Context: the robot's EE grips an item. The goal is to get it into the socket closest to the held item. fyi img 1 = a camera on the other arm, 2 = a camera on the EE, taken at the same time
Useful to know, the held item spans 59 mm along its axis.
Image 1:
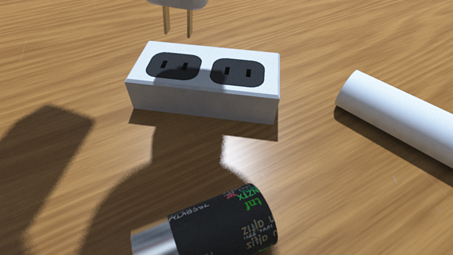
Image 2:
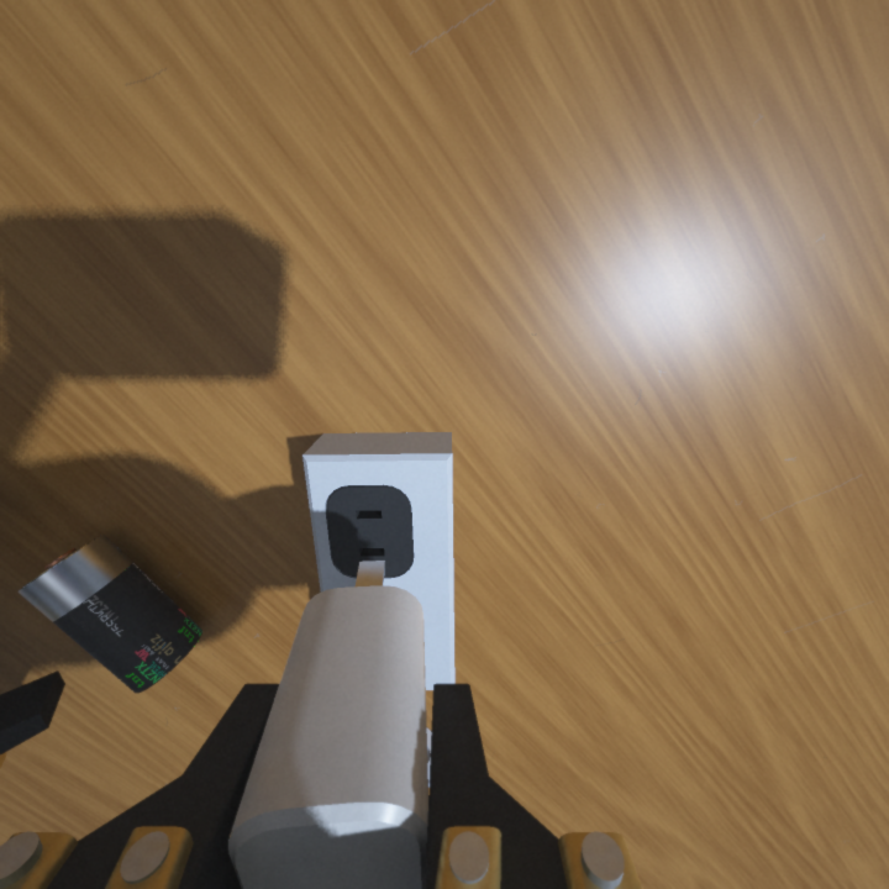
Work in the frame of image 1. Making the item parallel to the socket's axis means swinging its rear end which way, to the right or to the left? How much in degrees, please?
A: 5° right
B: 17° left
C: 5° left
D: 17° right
C
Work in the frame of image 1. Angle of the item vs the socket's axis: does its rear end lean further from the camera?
Yes
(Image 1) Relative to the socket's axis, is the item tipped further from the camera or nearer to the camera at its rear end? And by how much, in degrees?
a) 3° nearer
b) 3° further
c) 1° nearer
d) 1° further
b
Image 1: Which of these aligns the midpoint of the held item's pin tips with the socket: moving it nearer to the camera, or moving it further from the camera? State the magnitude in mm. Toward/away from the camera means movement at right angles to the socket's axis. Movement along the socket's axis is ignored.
Nearer, 2.6 mm
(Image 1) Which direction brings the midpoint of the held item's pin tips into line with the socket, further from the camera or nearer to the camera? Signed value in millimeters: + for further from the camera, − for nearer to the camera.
-2.6
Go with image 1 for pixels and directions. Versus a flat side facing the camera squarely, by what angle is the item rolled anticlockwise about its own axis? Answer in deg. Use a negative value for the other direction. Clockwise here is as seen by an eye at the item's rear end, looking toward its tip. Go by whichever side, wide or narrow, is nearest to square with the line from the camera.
-16
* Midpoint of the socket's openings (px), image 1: [174, 65]
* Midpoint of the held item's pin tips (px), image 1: [178, 33]
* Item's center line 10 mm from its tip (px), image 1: [178, 15]
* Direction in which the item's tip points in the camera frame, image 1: [-0.10, 0.69, 0.72]
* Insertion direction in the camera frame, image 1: [-0.02, 0.64, 0.77]
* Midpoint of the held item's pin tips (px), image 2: [374, 582]
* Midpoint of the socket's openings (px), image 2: [370, 533]
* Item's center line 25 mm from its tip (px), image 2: [363, 664]
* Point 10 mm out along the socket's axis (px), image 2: [364, 552]
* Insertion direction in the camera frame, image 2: [0.00, -0.32, 0.95]
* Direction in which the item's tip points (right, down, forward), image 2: [-0.08, -0.39, 0.92]
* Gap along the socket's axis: 18.5 mm
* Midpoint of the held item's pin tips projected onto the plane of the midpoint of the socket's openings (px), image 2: [384, 544]
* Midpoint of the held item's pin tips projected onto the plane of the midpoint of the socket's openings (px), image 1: [181, 62]
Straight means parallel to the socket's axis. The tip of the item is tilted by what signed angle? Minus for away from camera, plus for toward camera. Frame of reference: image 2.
+2°
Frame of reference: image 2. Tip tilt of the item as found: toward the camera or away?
As found, the tip is tilted 2° toward the camera.
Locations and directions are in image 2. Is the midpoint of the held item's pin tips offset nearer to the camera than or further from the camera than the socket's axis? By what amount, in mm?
Further, 2.2 mm
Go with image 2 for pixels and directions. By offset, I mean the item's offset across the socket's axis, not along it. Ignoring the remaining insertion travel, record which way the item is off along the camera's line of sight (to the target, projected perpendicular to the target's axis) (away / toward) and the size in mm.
Away, 2.2 mm
